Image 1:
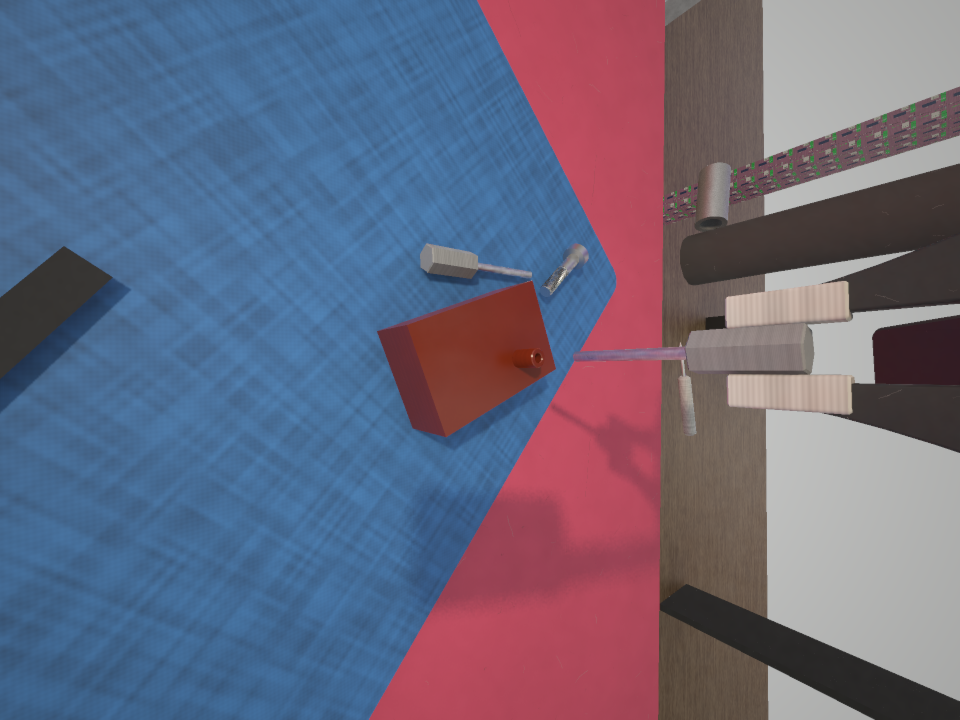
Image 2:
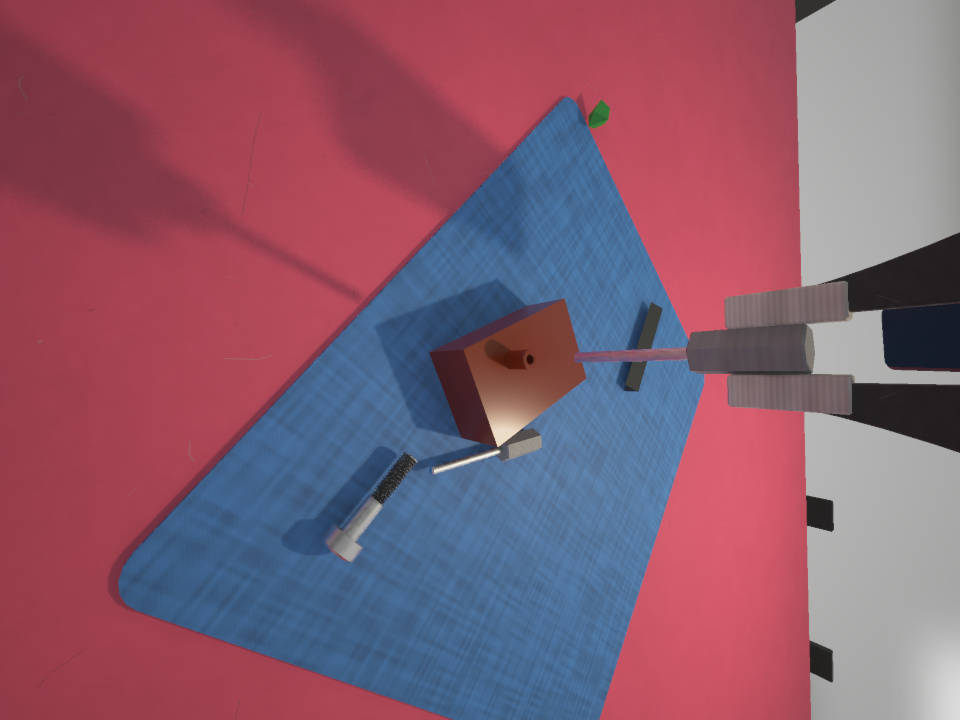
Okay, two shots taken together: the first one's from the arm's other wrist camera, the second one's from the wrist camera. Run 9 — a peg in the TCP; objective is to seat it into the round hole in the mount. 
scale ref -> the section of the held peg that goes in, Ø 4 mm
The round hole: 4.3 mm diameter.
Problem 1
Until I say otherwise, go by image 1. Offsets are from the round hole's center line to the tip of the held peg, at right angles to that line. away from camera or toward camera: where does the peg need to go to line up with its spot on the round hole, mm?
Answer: away from camera, 3.0 mm

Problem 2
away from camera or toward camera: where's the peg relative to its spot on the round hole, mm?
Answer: toward camera, 3.0 mm
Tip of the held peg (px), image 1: (574, 356)
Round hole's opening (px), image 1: (538, 357)
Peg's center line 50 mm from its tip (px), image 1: (720, 351)
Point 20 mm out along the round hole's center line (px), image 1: (576, 356)
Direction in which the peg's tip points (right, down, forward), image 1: [-0.62, 0.02, 0.78]
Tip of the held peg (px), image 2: (575, 357)
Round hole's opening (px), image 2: (530, 359)
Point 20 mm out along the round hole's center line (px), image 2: (568, 358)
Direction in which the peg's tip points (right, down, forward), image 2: [-0.63, 0.03, 0.78]
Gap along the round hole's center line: 21.6 mm
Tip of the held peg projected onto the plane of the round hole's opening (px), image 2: (535, 358)
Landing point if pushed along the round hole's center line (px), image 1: (534, 358)
